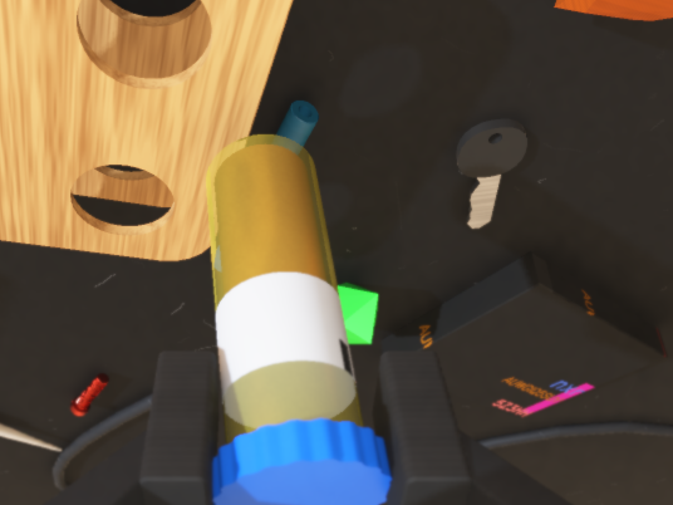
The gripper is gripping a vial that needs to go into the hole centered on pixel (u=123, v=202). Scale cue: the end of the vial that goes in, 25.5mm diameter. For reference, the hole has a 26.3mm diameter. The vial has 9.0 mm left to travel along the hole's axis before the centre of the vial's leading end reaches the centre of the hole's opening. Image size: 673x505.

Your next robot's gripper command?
Tilt the vial's rear end 2° left and 5° away from the camera, pivoting on its leading end. Shift the vial 33.3 mm left and 20.0 mm away from the camera. Then guide it straight in.
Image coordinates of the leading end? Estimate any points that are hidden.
[260, 177]
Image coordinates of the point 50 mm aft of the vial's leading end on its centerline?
[284, 356]
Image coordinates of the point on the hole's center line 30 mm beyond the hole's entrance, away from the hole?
[118, 300]
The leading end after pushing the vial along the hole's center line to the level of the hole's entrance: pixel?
[259, 148]
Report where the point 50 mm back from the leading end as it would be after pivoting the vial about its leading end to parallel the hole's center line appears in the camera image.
[270, 368]
